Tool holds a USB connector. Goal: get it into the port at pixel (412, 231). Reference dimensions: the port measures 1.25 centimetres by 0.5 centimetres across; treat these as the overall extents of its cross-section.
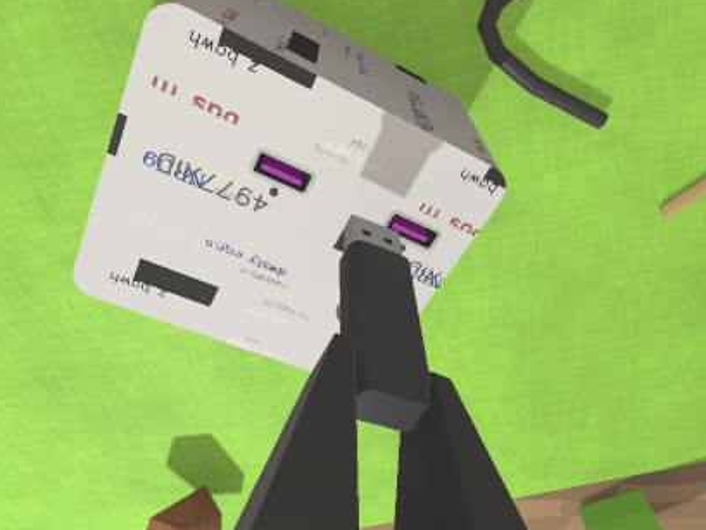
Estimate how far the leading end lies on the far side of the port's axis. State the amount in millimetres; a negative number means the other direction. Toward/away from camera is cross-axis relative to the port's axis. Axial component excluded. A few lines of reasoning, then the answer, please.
Leading end at (371, 230), port at (412, 231)
Gap along the axis ≈ 8.1 mm
Pushed straight in, it lands at (370, 213)
Its miss has a component of 23.8 px closer to the camera
Scale that way ≈ 3.6 px/mm
Offset = 23.8 / 3.6 = 6.6 mm
Final answer: -6.6
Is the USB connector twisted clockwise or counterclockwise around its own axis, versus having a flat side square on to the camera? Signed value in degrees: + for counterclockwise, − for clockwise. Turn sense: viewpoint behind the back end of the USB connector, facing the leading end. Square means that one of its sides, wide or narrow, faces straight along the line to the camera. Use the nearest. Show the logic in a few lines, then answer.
Across its leading end, its midline runs from (347, 220) to (394, 239)
Square to the camera, that would run from (345, 232) to (397, 227)
So it's rolled about 31° clockwise
Final answer: -31
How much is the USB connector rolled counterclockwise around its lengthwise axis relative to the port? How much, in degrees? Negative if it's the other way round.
1
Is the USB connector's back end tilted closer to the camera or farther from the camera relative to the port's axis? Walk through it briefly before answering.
Leading end at (371, 230)
50 mm back along its center line: (388, 409)
If it were straight, that would be at (384, 394)
The difference has a component of 16.0 px farther from the camera
At about 4.5 px/mm, that's 16.0 / 4.5 = 3.6 mm
Its back end leans asin(3.6 / 50) = 4° that way, so its leading end points closer to the camera
Final answer: Farther
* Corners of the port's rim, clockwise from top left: (394, 213), (438, 233), (428, 248), (384, 229)
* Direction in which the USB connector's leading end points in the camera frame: [-0.06, -0.61, 0.79]
